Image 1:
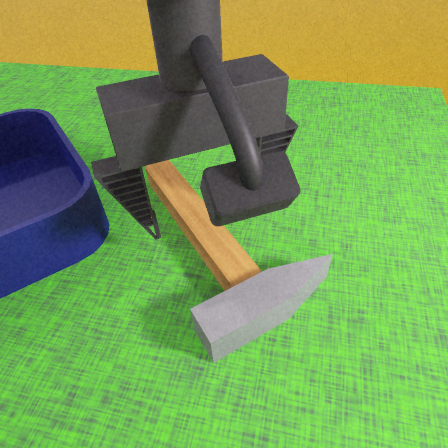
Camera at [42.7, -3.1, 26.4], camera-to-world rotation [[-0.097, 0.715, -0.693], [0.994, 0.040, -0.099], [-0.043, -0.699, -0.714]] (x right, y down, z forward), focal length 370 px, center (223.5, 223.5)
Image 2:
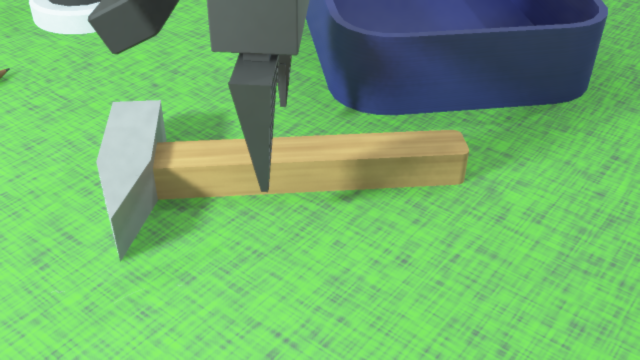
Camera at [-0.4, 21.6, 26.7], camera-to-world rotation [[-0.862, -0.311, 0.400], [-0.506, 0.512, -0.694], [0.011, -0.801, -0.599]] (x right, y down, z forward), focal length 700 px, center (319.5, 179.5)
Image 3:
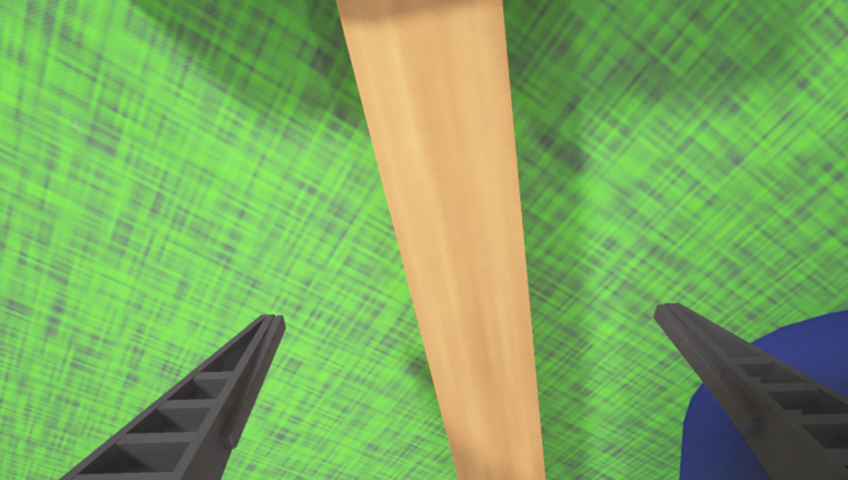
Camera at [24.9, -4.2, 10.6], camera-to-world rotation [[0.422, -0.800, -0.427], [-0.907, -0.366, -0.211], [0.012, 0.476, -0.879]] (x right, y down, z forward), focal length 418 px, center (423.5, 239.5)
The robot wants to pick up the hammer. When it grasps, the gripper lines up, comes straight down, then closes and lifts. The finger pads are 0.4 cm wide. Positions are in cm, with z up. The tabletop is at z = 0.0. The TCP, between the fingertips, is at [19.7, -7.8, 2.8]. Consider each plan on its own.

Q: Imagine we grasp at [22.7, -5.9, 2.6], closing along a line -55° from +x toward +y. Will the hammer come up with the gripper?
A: No

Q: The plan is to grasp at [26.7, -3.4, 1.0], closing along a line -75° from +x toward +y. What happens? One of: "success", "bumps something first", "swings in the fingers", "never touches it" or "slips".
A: bumps something first
